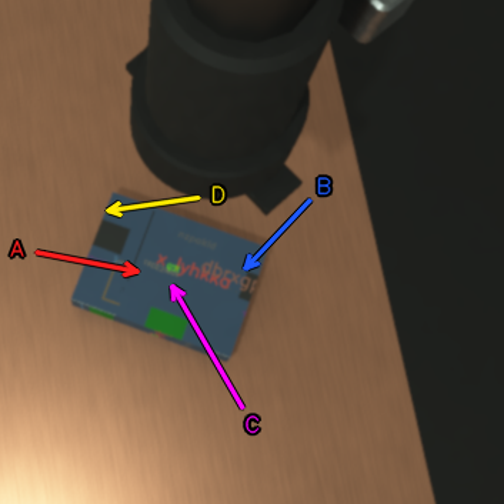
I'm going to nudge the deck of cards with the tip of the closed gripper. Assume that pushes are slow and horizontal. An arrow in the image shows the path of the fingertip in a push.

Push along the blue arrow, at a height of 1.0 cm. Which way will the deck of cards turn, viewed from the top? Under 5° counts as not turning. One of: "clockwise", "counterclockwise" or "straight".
clockwise
